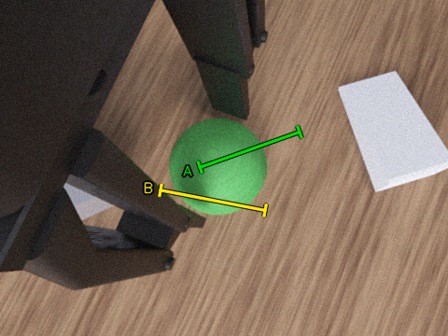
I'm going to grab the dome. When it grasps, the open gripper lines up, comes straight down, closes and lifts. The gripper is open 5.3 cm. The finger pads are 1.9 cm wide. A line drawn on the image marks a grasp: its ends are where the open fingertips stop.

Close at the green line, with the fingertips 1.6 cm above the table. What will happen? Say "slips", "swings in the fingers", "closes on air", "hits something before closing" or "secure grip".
hits something before closing
